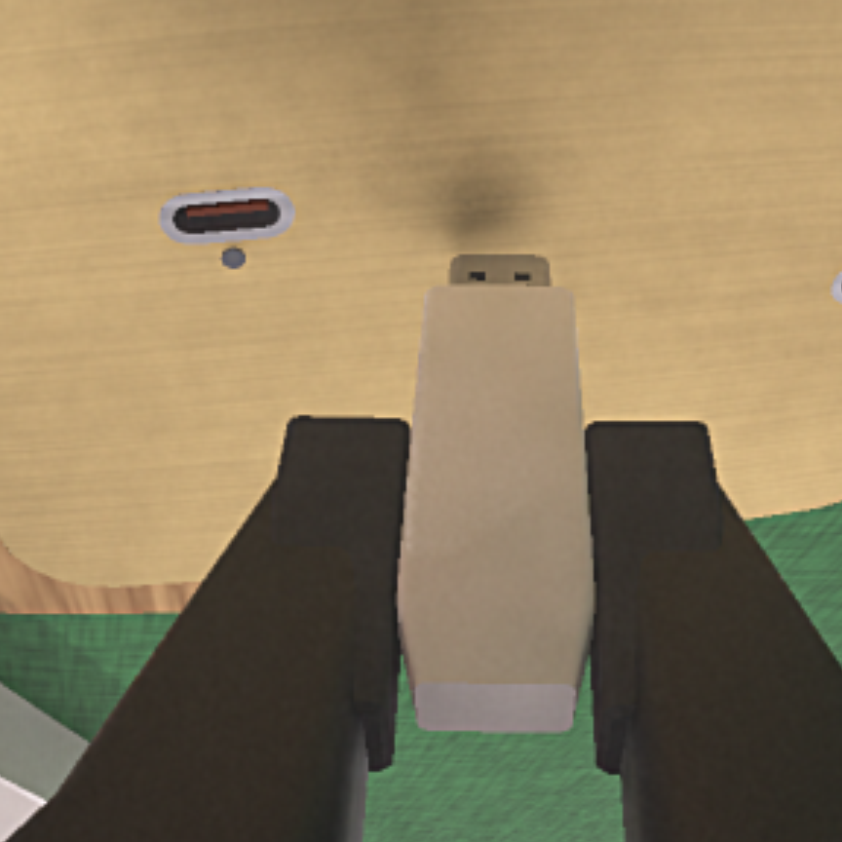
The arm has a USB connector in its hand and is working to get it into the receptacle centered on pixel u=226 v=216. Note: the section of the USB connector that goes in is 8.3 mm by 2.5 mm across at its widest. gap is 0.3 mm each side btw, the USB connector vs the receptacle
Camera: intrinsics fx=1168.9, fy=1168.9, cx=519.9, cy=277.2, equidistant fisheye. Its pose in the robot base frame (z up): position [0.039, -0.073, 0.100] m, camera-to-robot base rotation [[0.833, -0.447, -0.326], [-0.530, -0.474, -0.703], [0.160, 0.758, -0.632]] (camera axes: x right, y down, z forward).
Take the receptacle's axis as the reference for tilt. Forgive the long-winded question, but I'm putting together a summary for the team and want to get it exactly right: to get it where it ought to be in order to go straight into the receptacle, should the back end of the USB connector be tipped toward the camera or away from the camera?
Away
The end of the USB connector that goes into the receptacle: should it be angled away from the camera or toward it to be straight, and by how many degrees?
Toward the camera, 6.7°
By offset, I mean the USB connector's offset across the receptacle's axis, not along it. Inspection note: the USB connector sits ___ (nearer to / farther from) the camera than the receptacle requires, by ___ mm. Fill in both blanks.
Farther from, 6.3 mm
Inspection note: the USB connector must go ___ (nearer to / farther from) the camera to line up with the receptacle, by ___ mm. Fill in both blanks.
Nearer to, 6.3 mm
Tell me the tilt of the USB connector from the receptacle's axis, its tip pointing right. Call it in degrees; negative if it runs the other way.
9.2
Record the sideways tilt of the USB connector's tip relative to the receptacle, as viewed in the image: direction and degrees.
Right, 9.2°
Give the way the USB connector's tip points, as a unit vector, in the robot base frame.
[-0.01, -0.29, -0.96]
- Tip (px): (499, 265)
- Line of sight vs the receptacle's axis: 38.7°
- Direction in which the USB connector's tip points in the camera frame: [-0.01, -0.58, 0.81]
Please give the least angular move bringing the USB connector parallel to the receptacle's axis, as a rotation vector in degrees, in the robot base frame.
[11, 4, -1]
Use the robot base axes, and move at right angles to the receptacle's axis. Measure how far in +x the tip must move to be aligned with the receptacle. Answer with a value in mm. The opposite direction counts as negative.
-14.5
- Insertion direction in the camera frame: [-0.17, -0.66, 0.73]
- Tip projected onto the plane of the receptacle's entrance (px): (495, 247)
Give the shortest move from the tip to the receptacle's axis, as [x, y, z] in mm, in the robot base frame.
[-14.5, 17.5, -0.8]
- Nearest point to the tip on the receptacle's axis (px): (225, 233)
